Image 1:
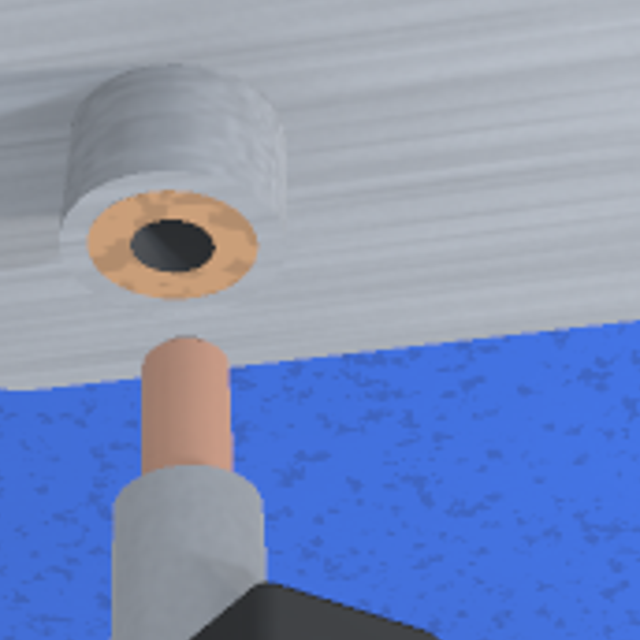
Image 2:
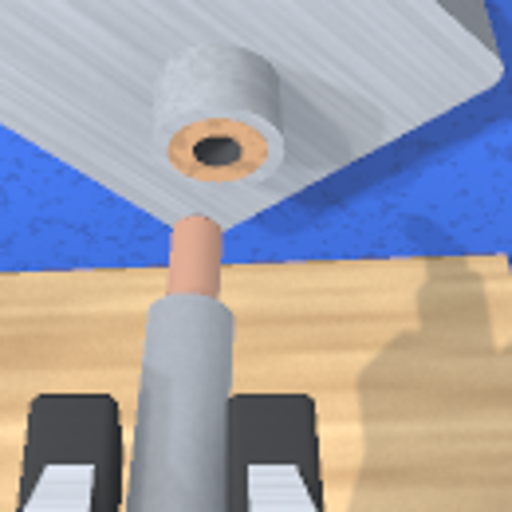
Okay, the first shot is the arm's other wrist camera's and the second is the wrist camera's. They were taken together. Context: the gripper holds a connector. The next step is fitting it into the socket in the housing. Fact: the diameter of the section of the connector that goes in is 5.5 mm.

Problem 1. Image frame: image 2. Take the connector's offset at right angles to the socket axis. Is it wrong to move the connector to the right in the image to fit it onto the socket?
No
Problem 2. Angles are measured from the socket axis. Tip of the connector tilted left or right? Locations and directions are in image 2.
Right
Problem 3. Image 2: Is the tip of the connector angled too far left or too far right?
Too far right
